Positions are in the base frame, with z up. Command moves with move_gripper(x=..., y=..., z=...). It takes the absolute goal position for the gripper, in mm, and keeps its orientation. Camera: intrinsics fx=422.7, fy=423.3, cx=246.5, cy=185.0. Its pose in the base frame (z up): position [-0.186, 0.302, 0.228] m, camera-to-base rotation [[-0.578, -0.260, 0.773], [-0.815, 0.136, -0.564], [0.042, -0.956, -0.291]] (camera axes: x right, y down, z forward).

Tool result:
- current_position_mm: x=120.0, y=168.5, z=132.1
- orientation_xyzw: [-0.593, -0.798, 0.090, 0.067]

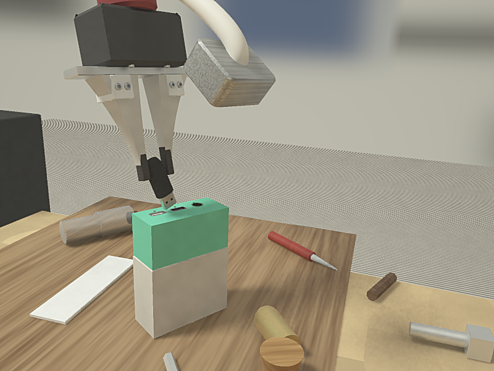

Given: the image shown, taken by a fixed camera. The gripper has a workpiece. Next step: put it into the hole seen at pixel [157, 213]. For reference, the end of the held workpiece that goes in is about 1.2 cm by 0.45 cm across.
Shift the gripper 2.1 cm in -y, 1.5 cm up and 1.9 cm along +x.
move_gripper(x=139.0, y=147.5, z=147.1)
